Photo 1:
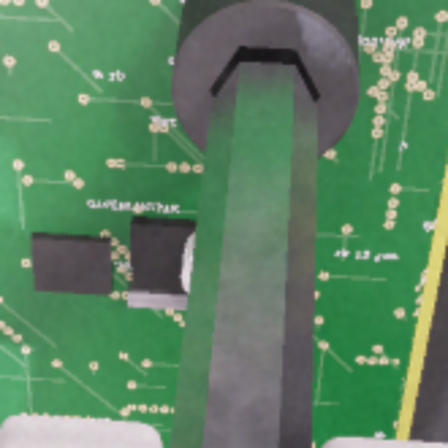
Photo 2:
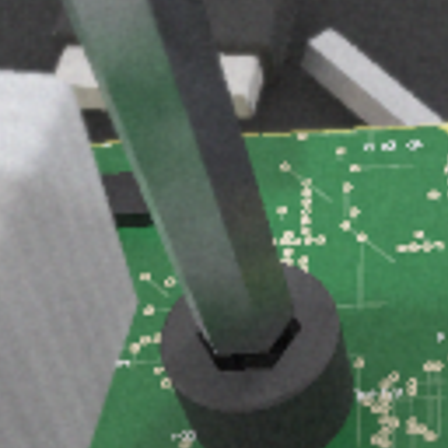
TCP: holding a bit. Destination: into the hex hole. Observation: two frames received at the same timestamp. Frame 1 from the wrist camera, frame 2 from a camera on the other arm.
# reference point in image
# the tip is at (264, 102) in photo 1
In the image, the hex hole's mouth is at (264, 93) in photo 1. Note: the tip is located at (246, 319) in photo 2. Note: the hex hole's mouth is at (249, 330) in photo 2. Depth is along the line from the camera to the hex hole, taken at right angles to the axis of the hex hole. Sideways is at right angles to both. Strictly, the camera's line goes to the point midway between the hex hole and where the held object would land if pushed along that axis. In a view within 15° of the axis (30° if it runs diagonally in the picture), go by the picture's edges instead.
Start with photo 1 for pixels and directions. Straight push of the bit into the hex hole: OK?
Yes. It's lined up and straight, so guide it straight in.
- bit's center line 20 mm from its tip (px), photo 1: (255, 232)
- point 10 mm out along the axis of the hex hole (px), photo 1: (261, 151)
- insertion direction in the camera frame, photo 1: [0.06, -0.73, 0.68]
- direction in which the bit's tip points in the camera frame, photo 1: [0.06, -0.74, 0.67]
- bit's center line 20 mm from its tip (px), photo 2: (200, 191)
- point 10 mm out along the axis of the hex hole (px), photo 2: (228, 271)
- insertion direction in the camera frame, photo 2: [0.01, 0.60, 0.80]
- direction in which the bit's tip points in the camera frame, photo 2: [0.01, 0.60, 0.80]
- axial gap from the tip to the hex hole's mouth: 1.9 mm
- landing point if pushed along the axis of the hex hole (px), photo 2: (249, 329)
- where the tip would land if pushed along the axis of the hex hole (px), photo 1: (265, 92)
